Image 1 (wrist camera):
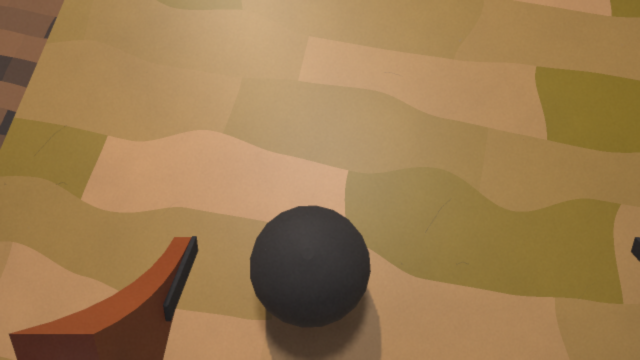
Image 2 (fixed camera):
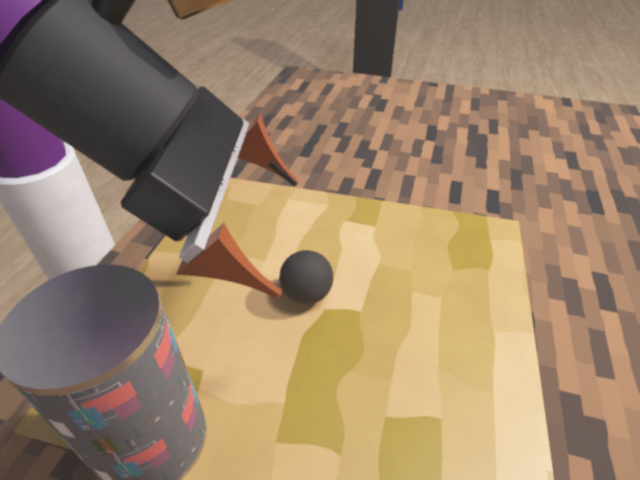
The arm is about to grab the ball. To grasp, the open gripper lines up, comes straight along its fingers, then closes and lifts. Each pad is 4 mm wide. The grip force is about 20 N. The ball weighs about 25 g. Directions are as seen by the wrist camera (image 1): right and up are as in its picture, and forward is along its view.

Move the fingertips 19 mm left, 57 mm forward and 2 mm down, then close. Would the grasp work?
No.

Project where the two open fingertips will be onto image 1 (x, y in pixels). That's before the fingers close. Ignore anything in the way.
[180, 230] and [478, 231]
